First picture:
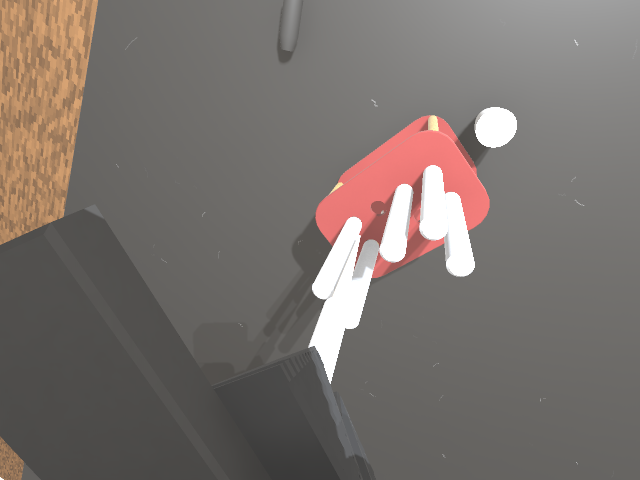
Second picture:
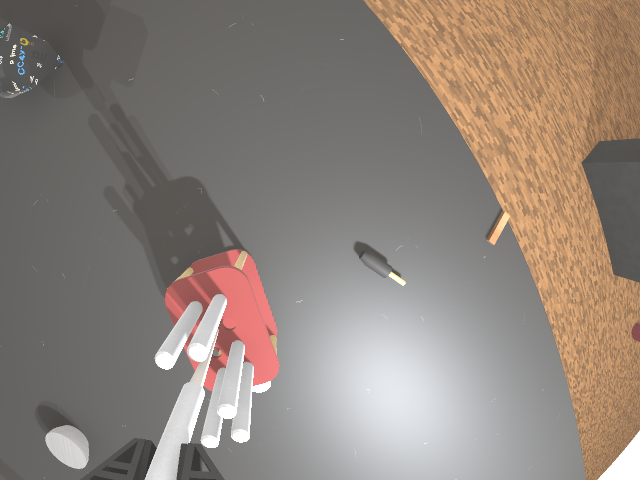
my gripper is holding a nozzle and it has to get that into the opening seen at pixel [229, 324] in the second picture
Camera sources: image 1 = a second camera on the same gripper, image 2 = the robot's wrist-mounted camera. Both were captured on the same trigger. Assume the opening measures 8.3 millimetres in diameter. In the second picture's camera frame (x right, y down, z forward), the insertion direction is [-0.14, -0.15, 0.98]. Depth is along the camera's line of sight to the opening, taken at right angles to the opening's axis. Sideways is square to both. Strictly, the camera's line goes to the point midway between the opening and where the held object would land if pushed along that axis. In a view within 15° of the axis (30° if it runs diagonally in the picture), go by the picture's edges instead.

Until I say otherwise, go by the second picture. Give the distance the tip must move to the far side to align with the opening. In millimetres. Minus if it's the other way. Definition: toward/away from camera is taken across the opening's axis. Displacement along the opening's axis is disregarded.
6

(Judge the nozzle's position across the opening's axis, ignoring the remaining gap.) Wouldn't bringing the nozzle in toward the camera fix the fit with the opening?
No

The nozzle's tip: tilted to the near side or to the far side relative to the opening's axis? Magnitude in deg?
Near side, 2 deg

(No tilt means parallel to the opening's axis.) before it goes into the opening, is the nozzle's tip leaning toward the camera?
yes

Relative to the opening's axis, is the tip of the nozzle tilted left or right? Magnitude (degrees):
Right, 1 deg

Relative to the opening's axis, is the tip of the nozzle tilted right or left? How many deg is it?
Right, 1 deg

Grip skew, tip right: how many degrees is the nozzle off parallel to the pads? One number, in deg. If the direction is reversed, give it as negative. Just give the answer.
2

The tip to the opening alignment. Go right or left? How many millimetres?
Right, 5 mm
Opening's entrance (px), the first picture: (378, 208)
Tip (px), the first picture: (359, 236)
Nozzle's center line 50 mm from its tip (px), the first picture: (338, 300)
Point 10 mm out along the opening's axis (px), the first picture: (375, 215)
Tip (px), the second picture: (217, 330)
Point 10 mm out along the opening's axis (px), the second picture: (227, 331)
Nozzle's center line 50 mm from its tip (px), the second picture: (195, 385)
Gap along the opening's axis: 24 mm
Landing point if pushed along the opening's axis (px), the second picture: (223, 313)
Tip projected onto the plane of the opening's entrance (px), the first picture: (367, 216)

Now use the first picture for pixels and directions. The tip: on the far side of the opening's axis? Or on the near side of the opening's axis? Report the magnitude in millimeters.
Far side, 6 mm
